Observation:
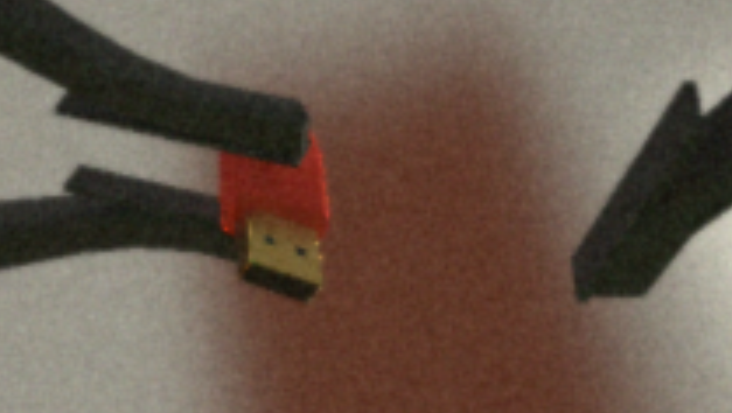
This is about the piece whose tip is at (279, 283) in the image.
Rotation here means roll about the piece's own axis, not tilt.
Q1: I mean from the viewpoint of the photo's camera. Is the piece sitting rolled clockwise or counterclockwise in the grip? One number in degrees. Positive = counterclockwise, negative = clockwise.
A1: -29
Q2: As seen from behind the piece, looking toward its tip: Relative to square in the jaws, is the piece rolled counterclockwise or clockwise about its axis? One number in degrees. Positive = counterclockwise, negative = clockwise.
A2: 29
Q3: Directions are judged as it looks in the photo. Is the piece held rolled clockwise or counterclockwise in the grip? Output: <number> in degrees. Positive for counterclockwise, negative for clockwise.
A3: -29
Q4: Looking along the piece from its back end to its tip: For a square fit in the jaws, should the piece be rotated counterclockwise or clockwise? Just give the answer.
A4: clockwise
